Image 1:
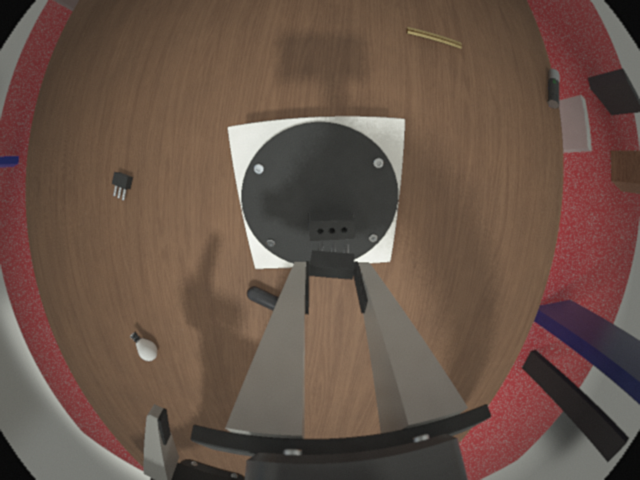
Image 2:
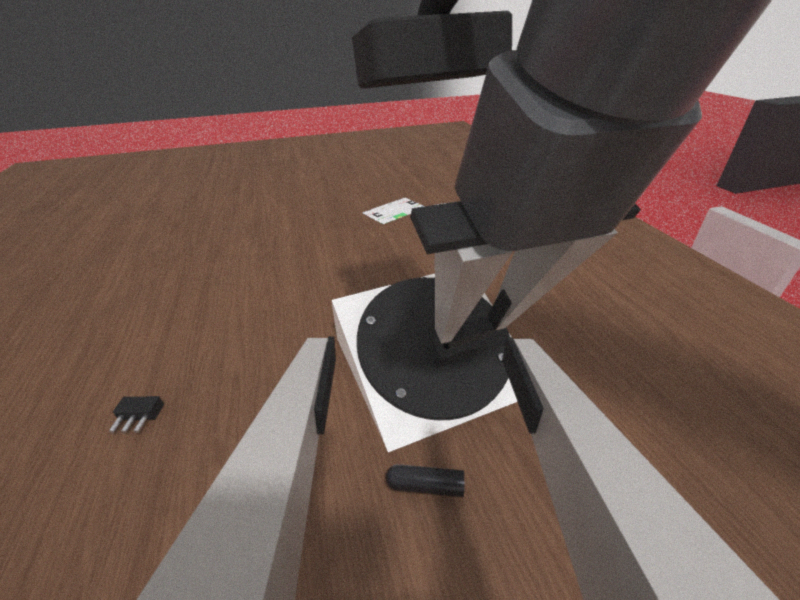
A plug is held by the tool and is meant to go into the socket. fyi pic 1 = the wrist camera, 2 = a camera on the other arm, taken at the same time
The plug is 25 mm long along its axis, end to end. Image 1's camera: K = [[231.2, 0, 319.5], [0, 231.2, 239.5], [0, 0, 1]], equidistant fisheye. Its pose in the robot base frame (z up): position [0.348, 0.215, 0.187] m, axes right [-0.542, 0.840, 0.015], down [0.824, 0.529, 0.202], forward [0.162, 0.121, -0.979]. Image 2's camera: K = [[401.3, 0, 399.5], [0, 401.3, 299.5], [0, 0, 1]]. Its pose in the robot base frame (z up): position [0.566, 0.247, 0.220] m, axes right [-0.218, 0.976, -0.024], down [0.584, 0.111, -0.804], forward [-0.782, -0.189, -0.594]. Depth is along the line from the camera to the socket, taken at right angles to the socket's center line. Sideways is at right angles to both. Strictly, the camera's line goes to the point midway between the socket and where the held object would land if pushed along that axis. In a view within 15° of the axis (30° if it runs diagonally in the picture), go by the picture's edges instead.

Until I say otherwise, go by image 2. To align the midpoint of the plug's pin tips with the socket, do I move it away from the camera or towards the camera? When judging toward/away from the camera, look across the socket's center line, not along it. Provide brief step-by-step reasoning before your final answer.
Image 2: leading end at (463, 342), socket at (457, 342)
Image 1: leading end at (333, 244), socket at (332, 230)
Let g be the gap along the axis, d the offset away from image 2's camera, and s the offset to the right in image 2
s ≈ 3.9 mm
In image 2 it looks 2.1 mm out along the axis: 0.53 g + 0.85 d - 0.01 s = 2.1
In image 1 it looks 8.7 mm out along the axis: 0.51 g - 0.47 d + 0.72 s = 8.7
Solving: g = 8.8 mm, d = -3.0 mm
Answer: Away
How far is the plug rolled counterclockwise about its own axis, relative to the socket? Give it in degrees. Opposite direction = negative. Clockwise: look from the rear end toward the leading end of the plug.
-4
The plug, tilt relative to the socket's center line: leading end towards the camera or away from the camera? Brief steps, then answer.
If it were straight, the plug would be seen about 32° from end-on
It's seen about 22° from end-on
Its rear end leans 32 - 22 = 10° towards the camera, so its leading end points away from the camera
Answer: Away
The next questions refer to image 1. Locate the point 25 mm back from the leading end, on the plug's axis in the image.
(331, 273)
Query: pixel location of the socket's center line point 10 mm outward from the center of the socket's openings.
(333, 238)
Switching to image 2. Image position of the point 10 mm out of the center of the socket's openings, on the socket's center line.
(460, 335)
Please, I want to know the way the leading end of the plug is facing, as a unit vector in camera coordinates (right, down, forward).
[-0.04, 0.43, 0.90]
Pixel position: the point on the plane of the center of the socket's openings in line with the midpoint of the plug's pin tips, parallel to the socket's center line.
(460, 348)
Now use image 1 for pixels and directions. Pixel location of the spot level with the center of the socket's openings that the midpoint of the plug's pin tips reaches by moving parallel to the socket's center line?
(332, 237)
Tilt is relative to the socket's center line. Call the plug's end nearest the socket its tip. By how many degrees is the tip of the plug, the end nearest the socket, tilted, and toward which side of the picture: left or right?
8° to the right
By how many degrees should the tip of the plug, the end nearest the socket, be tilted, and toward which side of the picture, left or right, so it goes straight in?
8° to the left
